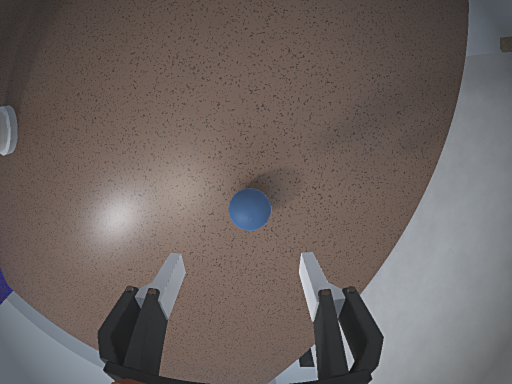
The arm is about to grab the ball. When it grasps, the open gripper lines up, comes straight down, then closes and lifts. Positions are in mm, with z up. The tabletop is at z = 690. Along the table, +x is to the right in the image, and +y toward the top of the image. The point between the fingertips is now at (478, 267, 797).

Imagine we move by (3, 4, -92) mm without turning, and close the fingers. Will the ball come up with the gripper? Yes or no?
Yes

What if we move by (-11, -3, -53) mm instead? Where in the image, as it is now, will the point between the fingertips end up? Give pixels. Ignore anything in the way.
(231, 230)

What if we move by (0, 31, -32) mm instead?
(241, 205)

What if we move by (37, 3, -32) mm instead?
(287, 236)

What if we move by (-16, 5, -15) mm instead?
(219, 246)

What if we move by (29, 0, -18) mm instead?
(279, 249)

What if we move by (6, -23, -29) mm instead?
(250, 263)

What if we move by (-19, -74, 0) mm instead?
(222, 324)
